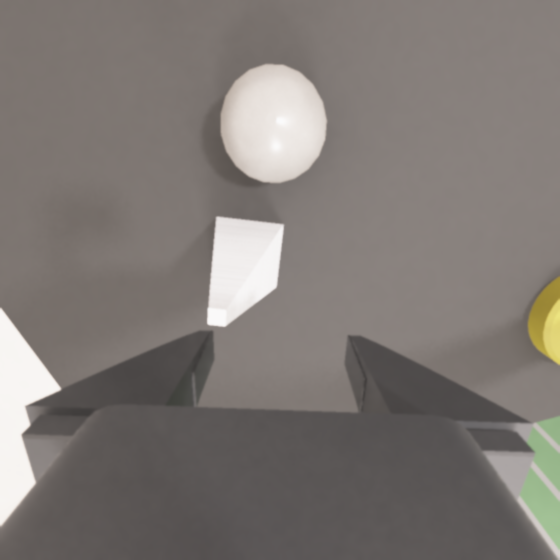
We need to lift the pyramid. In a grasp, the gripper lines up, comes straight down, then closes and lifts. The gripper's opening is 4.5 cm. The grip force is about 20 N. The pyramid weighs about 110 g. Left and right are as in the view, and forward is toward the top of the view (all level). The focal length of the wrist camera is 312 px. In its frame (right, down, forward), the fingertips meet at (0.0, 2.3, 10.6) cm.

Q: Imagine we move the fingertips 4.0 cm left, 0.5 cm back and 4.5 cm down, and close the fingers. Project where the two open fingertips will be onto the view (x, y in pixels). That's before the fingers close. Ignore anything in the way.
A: (153, 304) and (245, 307)

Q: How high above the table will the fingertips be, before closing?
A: 10.7 cm

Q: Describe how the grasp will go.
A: It's held firmly, and lifts cleanly.
